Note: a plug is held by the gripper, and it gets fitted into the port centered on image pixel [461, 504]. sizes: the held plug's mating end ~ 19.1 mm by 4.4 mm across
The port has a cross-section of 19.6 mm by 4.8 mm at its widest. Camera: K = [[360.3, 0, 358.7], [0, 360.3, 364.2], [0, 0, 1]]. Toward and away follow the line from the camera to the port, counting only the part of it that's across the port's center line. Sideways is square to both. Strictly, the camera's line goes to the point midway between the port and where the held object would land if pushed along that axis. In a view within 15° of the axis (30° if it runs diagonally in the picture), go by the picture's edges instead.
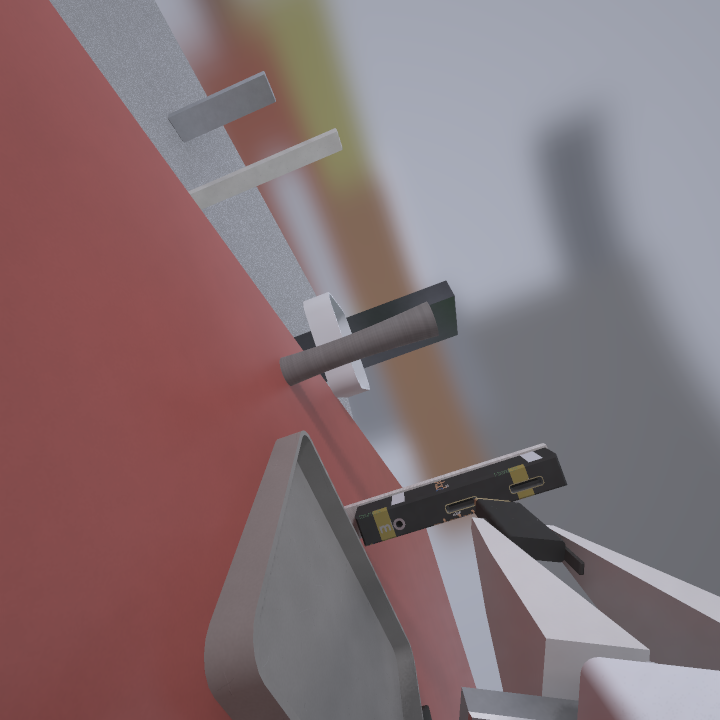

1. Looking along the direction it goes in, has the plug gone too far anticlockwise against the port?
No
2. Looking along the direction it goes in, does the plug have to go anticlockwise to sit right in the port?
Yes
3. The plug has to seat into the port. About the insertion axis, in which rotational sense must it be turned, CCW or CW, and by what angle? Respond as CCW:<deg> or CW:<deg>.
CCW:24.7
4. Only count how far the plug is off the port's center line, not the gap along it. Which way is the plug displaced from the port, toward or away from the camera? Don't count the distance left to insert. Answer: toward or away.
toward
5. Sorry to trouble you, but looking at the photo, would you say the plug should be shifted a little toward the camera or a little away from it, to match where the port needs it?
away
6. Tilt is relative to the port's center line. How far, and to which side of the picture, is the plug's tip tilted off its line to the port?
5.1° to the left
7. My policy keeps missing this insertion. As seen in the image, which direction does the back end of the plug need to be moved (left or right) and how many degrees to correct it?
Left, 5.1 degrees
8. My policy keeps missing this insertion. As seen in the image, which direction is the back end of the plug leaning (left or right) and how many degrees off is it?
Right, 5.1 degrees
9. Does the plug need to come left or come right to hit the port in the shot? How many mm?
Left, 15 mm
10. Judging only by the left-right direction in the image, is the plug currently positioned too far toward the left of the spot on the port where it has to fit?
No
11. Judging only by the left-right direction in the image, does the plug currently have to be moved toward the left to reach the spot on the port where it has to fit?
Yes
